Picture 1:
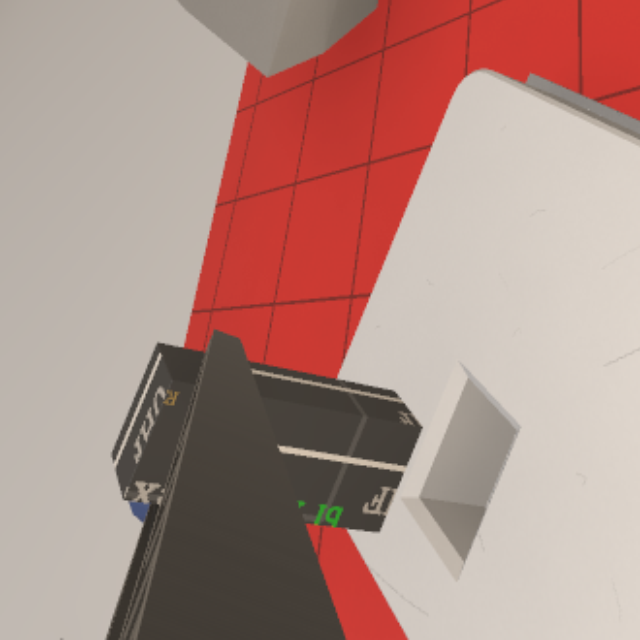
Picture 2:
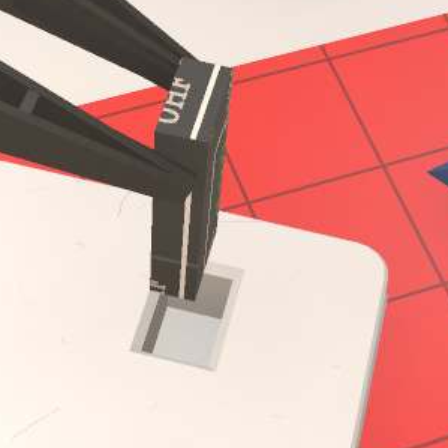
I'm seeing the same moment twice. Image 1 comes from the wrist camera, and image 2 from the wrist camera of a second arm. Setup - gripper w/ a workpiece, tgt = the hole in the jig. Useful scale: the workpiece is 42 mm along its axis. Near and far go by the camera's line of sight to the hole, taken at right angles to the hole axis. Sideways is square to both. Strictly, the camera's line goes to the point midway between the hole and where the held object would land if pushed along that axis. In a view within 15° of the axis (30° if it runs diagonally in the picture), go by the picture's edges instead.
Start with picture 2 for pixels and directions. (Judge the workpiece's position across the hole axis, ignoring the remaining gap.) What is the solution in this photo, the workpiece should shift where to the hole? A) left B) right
B
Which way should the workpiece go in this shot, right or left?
It should go right.
